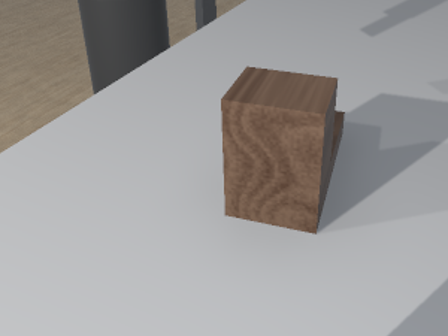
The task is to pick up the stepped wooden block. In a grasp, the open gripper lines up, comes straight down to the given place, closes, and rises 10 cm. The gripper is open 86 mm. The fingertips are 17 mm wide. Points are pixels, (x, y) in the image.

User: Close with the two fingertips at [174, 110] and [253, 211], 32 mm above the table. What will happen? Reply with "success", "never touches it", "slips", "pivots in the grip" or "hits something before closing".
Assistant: slips
